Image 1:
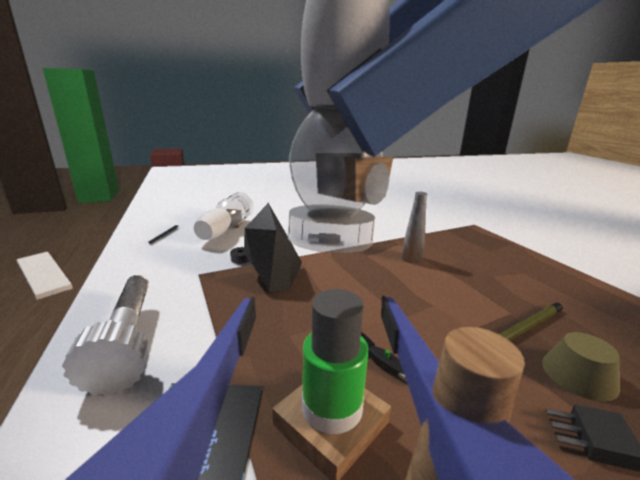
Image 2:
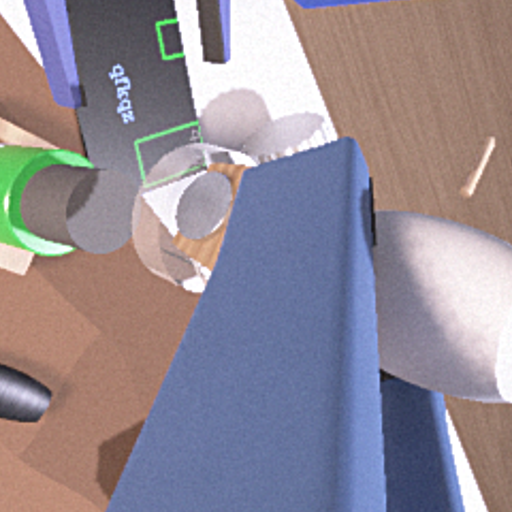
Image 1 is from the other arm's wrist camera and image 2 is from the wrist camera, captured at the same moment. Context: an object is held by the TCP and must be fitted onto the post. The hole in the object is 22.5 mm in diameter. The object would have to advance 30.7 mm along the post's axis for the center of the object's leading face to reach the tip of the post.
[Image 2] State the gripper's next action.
Tilt the object's tail end 7° toward the top of the picture, pivoting on its leading end. Shift the object 3.7 mm toward the bottom of the picture and 3.1 mm to the near side. Then guide it straight on.
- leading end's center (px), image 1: [330, 239]
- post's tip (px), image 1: [337, 302]
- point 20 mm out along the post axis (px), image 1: [340, 261]
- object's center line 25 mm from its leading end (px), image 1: [334, 175]
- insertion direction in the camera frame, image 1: [-0.03, 0.91, 0.40]
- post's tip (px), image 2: [105, 211]
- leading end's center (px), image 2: [191, 211]
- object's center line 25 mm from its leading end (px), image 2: [262, 237]
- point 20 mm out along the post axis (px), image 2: [150, 220]
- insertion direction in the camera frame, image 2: [-0.76, -0.05, 0.64]
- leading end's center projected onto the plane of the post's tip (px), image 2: [118, 199]
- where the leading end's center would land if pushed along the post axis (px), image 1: [327, 304]
